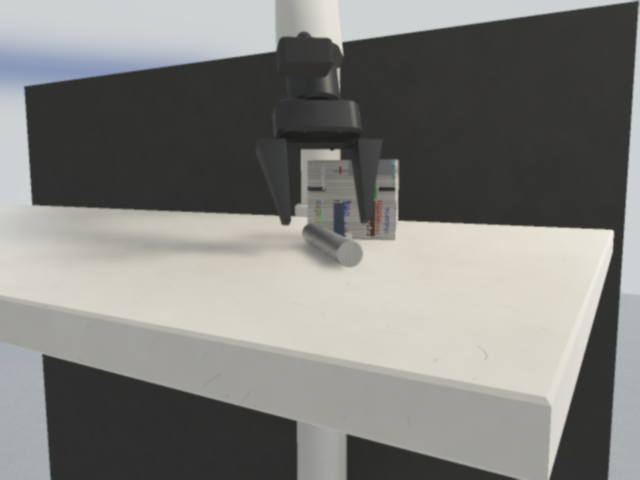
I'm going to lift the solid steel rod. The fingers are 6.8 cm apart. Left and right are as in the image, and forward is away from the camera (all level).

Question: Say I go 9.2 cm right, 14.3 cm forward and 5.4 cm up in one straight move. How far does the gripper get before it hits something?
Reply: About 5.4 cm
